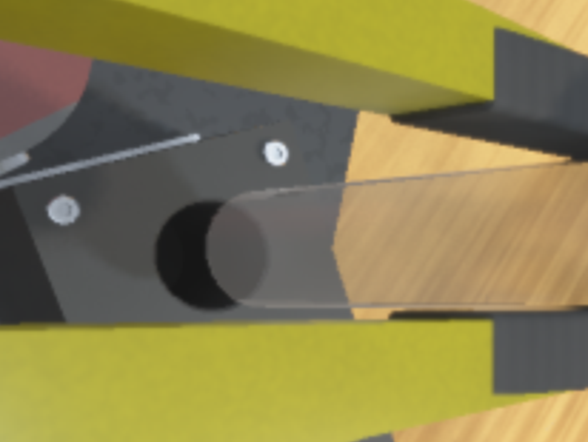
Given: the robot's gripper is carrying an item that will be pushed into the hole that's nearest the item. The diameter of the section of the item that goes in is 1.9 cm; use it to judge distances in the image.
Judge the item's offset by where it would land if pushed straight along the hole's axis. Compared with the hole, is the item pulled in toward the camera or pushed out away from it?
Pulled in
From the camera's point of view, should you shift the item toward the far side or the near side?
The far side
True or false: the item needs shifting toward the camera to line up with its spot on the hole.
False
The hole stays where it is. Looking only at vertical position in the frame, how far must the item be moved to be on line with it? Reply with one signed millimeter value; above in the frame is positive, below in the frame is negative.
-0.8 mm
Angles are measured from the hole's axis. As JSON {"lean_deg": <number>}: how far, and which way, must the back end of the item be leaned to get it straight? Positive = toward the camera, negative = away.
{"lean_deg": 10.5}
